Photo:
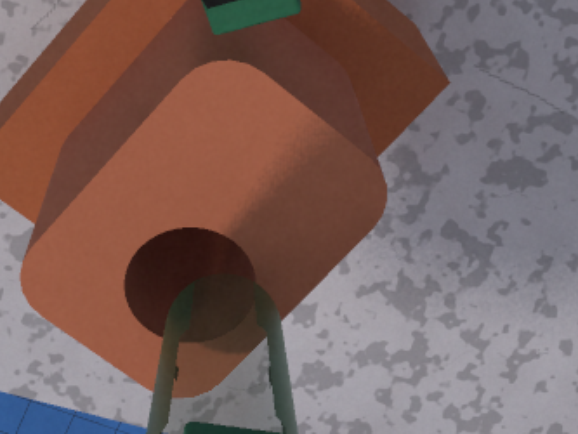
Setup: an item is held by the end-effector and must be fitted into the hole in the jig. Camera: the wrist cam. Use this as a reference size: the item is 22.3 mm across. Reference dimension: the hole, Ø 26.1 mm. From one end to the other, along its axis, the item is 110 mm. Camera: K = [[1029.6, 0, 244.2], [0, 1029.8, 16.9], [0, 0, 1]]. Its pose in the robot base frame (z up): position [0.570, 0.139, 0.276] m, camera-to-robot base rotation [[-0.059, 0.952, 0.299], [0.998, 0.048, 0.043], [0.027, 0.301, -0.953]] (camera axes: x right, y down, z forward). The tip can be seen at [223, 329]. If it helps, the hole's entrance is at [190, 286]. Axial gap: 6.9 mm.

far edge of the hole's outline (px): [189, 343]
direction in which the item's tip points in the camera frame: [-0.02, -0.04, 1.00]
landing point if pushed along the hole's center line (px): [223, 308]
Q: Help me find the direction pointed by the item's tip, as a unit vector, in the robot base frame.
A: [0.26, 0.03, -0.97]
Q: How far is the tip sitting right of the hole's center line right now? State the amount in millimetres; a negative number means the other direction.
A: +6.6
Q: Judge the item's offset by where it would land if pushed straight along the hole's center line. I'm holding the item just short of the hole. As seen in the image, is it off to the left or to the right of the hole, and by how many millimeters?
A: To the right, 6.6 mm
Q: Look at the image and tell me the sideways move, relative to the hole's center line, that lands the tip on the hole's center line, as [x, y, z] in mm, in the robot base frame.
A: [-4.8, -6.7, 0.0]
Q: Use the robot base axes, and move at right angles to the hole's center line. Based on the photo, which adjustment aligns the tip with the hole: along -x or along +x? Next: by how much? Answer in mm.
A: -x, 4.8 mm
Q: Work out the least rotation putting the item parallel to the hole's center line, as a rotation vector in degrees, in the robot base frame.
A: [-1, 15, 0]
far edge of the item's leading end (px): [222, 380]
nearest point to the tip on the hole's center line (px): [189, 306]
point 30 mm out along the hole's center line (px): [186, 383]
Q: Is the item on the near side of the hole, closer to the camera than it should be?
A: No
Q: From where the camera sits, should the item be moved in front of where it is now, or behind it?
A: in front
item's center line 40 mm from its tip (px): [222, 419]
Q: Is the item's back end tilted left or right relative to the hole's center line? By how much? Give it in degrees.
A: left, 1°
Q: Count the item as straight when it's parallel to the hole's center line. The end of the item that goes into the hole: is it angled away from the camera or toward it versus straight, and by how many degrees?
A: Away from the camera, 15°
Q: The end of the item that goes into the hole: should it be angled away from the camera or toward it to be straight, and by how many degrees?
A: Toward the camera, 15°
